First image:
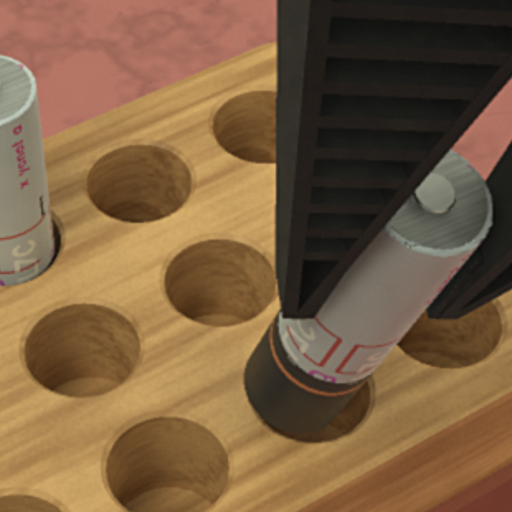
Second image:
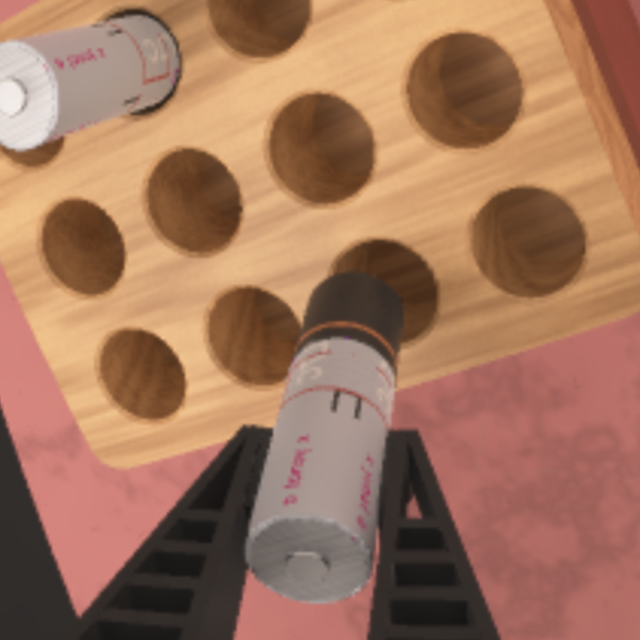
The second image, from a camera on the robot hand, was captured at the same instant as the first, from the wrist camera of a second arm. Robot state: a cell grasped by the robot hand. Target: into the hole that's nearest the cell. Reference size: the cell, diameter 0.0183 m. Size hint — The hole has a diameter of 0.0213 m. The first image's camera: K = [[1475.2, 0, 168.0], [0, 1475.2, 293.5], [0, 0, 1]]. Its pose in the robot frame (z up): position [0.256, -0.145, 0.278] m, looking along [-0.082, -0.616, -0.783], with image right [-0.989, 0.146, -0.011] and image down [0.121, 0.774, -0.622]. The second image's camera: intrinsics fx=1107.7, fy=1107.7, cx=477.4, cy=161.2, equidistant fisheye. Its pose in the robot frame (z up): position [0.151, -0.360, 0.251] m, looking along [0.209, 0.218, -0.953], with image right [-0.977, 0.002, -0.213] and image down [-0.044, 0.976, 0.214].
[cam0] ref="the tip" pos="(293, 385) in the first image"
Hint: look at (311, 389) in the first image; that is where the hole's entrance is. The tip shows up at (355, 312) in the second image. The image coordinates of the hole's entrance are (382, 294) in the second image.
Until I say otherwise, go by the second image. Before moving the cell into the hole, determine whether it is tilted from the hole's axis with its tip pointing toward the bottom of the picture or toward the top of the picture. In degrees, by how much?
12.5° up
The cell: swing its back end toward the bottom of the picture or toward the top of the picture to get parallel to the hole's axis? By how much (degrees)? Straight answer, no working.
12.5° up
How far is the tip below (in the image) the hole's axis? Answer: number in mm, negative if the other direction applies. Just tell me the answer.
2.1
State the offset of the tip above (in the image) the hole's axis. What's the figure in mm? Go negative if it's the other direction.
-2.1
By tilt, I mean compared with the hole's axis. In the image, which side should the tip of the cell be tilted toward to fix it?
Right
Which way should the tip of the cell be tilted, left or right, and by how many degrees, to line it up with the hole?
Right, 11.4 degrees
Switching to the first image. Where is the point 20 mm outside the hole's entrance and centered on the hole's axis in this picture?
(318, 321)
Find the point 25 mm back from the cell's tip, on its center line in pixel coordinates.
(338, 323)
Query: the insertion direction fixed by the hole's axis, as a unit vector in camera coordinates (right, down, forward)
[0.01, 0.62, 0.78]
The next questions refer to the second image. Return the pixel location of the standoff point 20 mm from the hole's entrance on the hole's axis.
(349, 331)
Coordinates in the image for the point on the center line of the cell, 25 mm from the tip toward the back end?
(339, 392)
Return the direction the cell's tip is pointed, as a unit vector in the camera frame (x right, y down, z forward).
[0.01, -0.42, 0.91]
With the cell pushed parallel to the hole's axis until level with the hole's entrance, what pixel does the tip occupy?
(363, 303)
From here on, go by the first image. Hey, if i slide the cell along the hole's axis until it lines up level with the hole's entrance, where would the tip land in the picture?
(291, 402)
